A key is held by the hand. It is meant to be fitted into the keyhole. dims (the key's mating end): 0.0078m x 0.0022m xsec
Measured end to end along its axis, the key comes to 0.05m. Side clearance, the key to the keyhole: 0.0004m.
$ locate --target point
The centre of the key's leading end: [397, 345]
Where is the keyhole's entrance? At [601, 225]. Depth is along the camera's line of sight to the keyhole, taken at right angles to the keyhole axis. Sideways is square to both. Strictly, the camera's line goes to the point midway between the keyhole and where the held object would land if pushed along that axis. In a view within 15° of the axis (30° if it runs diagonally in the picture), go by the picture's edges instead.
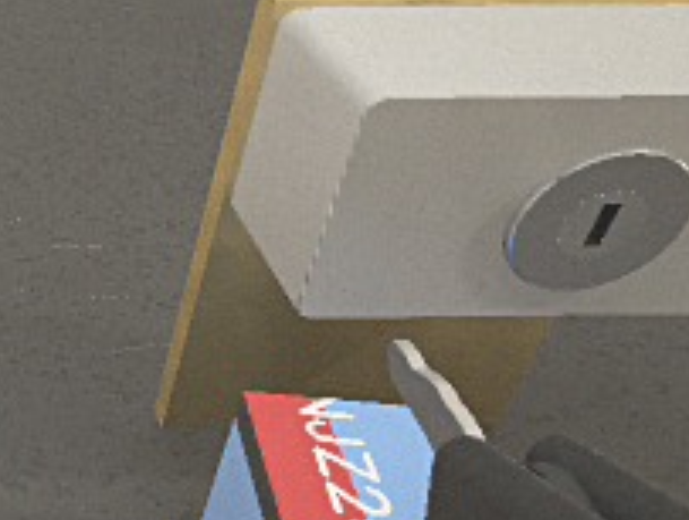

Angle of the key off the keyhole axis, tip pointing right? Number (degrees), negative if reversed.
3
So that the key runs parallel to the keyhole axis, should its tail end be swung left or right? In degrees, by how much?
3 degrees right
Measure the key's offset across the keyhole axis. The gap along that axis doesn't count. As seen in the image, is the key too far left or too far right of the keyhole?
Too far left
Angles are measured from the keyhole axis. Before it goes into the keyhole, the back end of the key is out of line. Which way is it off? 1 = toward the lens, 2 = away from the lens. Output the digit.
2
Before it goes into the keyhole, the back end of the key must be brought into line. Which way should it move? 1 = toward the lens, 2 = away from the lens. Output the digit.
1
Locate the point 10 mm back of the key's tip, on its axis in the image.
[431, 399]
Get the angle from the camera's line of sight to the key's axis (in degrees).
57
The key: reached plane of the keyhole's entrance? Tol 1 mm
No
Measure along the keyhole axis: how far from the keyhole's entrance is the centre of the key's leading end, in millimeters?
23 mm
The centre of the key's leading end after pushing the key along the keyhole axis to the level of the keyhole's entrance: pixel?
[331, 252]
